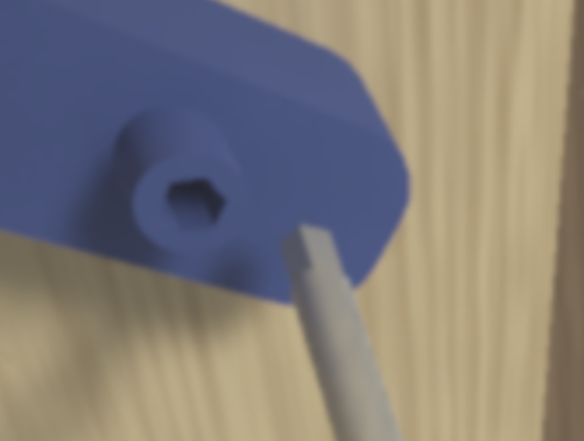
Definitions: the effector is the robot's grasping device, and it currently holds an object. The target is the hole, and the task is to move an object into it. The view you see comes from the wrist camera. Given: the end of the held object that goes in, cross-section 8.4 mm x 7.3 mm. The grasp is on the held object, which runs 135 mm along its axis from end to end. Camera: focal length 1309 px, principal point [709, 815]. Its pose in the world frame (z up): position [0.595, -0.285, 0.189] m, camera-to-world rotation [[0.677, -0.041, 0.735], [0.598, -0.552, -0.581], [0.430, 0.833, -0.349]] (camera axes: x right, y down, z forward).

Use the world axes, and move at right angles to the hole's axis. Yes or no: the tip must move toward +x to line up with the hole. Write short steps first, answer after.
Move to the right ≈ -12.0 mm, along [0.72, 0.69, 0.00]
Move further from the camera ≈ -12.3 mm, along [0.69, -0.72, 0.00]
x: -12.0 × 0.72 + -12.3 × 0.69 = -17.1 mm
Final answer: No
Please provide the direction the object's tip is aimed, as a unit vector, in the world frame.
[0.13, 0.00, -0.99]
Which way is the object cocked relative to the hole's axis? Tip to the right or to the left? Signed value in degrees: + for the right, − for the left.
+5
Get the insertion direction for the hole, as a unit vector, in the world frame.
[0.00, 0.00, -1.00]
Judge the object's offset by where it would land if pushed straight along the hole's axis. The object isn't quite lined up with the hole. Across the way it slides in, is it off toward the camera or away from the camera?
away
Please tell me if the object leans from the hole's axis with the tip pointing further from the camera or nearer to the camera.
Further
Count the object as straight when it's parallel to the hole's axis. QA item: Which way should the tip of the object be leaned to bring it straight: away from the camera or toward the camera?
The tip should be leaned 5° toward the camera.
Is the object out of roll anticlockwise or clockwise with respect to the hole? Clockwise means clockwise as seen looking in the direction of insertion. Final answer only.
Clockwise
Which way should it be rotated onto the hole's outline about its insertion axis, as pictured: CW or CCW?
CCW
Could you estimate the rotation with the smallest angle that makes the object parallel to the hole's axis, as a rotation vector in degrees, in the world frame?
[0, 8, 0]
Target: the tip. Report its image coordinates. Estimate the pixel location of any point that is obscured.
[307, 247]
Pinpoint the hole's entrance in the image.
[193, 205]
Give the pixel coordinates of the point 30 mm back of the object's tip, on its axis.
[352, 389]
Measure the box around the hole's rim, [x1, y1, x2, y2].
[160, 178, 225, 232]
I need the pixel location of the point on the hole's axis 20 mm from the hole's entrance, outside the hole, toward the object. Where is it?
[238, 308]
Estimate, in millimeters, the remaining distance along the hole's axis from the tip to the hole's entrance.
0.6 mm
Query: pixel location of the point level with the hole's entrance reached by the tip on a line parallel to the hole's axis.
[306, 244]
